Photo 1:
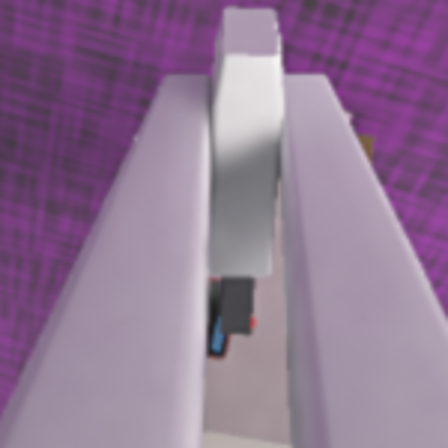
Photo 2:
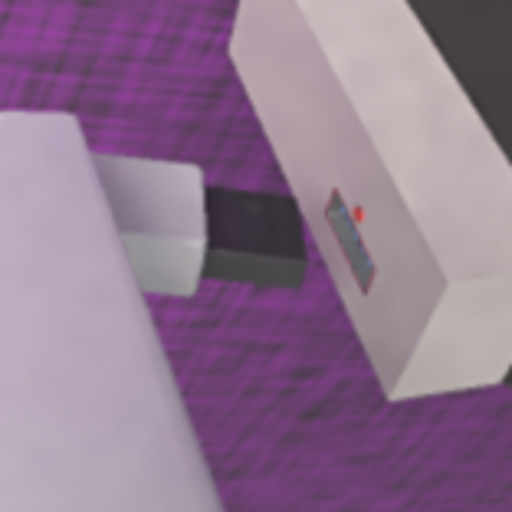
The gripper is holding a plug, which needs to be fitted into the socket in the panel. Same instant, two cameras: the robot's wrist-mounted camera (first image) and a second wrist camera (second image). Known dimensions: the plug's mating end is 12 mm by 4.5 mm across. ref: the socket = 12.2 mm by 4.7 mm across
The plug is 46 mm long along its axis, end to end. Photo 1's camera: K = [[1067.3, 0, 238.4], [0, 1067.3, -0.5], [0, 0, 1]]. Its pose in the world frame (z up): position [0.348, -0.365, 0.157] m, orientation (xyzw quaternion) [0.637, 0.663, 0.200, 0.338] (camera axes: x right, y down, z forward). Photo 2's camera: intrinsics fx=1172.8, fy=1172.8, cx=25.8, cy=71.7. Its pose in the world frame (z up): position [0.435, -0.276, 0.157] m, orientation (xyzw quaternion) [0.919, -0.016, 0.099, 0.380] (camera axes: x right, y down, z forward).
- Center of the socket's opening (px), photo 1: (216, 317)
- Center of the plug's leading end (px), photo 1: (235, 305)
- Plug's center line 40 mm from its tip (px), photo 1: (248, 70)
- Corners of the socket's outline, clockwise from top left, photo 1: (209, 280), (239, 284), (223, 357), (192, 352)
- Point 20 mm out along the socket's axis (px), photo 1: (208, 245)
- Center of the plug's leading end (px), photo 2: (298, 242)
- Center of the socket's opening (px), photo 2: (349, 240)
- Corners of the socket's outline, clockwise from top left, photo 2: (335, 189), (374, 269), (364, 292), (326, 213)
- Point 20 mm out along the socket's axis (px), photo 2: (194, 261)
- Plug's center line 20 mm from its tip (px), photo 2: (130, 221)
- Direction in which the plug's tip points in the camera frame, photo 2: [0.99, 0.12, -0.02]
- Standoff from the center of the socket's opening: 8.2 mm
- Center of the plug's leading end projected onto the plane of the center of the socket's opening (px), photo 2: (363, 233)
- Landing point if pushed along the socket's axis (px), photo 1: (237, 332)
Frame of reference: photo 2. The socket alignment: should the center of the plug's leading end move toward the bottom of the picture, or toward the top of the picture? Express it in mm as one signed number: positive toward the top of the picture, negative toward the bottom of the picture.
-0.6
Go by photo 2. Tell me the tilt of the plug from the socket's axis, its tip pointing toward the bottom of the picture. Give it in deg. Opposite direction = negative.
15
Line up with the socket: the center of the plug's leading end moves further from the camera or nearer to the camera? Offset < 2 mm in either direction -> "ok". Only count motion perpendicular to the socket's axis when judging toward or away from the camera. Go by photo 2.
Further
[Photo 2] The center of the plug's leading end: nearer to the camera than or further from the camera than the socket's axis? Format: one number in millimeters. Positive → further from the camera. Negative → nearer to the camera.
-4.1
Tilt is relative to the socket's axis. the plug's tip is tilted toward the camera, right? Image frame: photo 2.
yes
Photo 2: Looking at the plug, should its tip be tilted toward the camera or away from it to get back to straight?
away
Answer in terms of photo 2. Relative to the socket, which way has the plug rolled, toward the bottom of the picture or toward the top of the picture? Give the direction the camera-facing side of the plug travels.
Up
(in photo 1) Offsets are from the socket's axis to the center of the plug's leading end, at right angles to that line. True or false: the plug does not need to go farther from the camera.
False
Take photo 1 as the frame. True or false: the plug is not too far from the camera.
True
